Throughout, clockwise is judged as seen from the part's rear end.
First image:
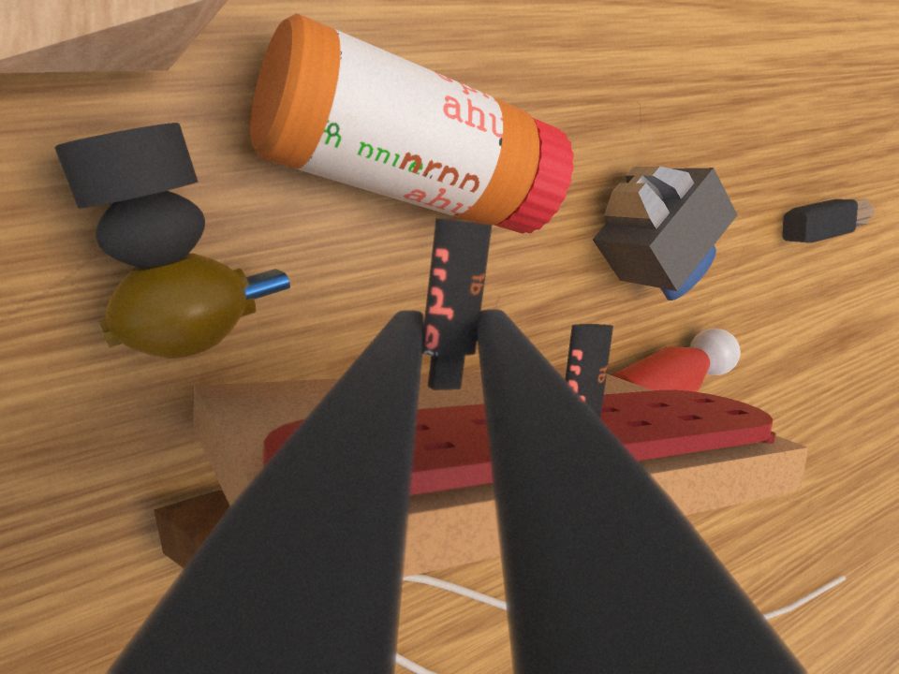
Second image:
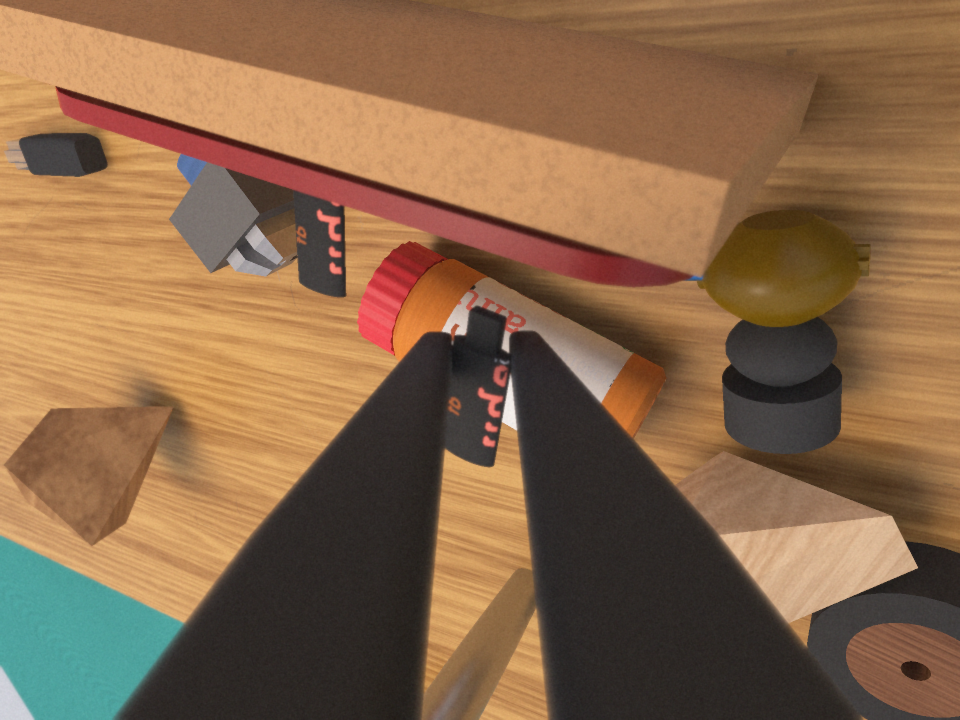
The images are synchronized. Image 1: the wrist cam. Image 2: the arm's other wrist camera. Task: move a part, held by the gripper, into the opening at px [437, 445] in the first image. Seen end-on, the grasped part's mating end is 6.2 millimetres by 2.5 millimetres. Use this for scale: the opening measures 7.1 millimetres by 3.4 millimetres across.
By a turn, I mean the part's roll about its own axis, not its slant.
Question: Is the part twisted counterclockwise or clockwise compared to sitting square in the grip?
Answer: counterclockwise
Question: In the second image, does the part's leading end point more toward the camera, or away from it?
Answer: toward
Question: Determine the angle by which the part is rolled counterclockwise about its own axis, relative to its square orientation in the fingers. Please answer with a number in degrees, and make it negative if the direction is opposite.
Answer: 29.8
